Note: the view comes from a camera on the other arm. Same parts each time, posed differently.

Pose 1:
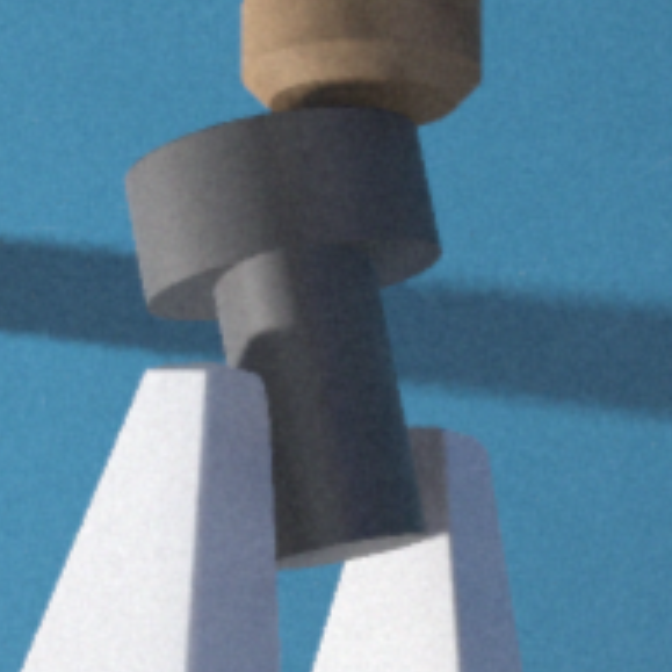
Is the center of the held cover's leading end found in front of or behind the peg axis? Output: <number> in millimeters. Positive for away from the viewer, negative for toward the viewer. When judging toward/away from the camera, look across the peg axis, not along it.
6

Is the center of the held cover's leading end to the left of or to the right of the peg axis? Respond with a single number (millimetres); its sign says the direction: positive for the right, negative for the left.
-7

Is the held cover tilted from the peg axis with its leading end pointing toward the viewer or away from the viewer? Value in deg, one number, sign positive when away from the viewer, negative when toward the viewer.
0

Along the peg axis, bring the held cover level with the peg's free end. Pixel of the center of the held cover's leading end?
(271, 127)

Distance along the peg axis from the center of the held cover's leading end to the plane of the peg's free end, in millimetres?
2 mm

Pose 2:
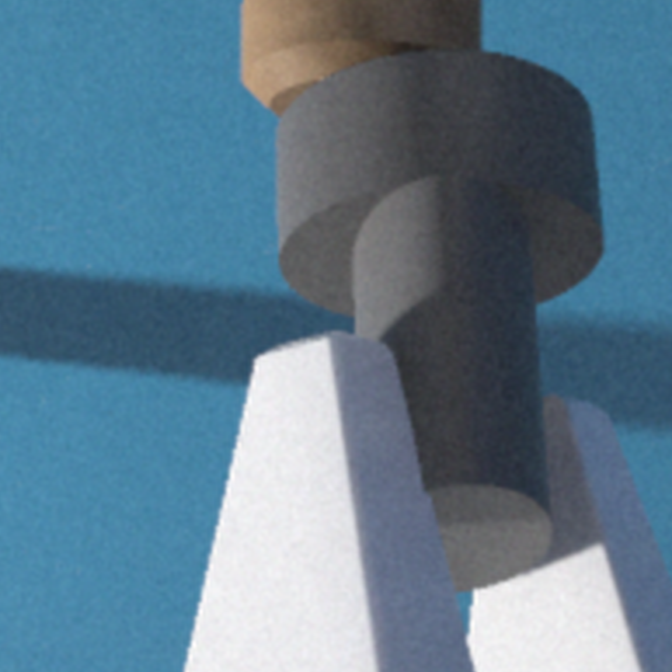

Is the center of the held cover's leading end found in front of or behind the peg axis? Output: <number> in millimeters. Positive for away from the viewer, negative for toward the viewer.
-2

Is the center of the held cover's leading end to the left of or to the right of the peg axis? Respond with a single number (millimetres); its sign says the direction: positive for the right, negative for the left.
5

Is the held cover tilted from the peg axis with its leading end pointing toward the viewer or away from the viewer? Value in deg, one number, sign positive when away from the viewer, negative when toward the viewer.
14

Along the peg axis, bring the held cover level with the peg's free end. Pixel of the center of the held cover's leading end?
(433, 95)

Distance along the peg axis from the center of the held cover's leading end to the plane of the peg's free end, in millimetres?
3 mm

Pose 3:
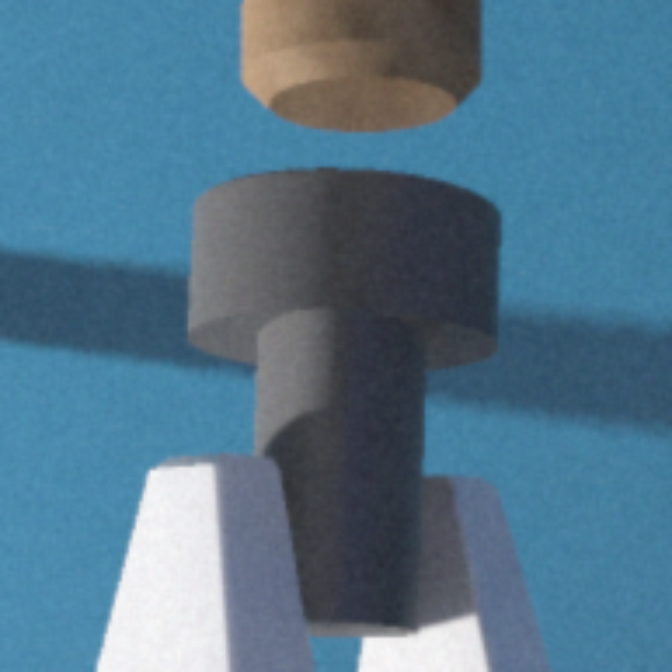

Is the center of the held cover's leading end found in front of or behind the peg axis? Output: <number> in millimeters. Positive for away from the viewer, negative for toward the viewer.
2

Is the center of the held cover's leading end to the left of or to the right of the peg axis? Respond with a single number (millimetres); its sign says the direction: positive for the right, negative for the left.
-1

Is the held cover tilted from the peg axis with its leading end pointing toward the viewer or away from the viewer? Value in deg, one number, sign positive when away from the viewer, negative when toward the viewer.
2

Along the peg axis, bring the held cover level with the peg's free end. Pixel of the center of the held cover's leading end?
(347, 114)

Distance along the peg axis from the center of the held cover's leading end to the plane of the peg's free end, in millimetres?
8 mm

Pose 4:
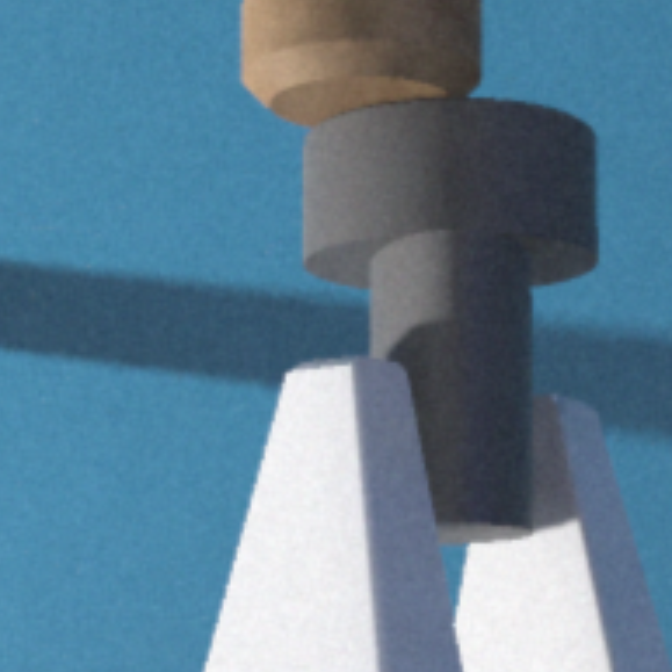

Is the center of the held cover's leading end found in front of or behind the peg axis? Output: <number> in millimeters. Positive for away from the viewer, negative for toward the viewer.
9

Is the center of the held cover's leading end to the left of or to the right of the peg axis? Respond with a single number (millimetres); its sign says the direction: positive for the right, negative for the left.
7

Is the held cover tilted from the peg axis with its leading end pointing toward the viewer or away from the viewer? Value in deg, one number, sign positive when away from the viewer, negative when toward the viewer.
0

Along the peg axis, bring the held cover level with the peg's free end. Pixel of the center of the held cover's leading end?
(449, 137)

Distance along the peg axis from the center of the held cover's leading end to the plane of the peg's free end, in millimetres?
0 mm
